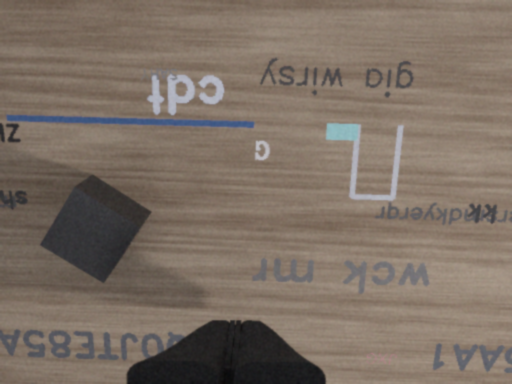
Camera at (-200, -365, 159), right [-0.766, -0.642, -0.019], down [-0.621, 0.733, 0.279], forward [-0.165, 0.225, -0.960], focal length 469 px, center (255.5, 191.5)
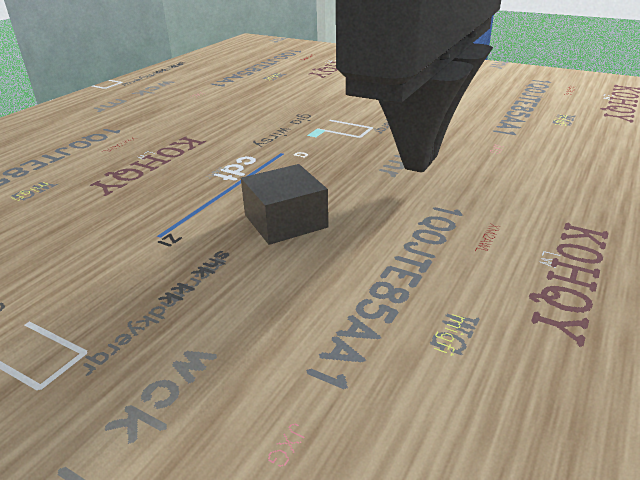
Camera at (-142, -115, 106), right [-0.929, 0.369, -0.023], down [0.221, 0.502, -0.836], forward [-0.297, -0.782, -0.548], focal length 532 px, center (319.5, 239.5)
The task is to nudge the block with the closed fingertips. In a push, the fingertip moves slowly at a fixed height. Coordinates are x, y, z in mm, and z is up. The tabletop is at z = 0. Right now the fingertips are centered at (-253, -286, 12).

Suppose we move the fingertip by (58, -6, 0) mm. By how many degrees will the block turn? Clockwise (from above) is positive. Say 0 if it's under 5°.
-26
